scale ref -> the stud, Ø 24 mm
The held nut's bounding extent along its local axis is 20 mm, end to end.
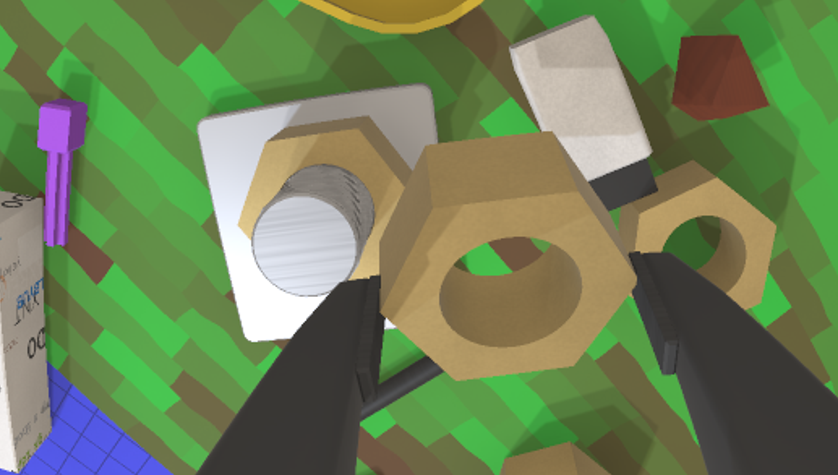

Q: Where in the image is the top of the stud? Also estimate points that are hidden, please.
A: (304, 247)
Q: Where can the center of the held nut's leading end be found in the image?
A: (495, 226)
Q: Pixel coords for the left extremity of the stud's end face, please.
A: (254, 235)
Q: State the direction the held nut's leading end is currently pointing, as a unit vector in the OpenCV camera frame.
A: [-0.06, -0.70, 0.71]
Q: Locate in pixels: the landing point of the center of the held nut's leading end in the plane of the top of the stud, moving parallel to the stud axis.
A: (493, 214)
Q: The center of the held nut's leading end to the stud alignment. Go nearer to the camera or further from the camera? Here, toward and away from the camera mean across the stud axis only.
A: further
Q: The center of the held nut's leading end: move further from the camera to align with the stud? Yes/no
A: yes
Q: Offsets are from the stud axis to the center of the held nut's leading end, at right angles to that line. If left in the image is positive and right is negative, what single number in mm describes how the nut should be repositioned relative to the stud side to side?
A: +36 mm
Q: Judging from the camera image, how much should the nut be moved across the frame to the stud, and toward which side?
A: 36 mm toward the left
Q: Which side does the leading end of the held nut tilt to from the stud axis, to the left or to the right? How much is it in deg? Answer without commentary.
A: left, 10°
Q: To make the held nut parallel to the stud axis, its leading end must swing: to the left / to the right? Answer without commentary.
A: right
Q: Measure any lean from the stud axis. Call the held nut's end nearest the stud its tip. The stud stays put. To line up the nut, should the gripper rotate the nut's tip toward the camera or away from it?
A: Rotate the tip 15° away from the camera.
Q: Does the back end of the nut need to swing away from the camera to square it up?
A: No
